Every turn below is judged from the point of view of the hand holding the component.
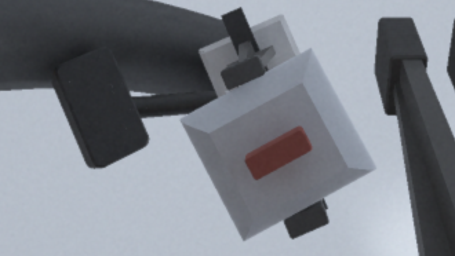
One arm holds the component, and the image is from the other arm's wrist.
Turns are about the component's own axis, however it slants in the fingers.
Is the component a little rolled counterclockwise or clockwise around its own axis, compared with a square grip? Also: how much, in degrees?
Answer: 5 deg clockwise
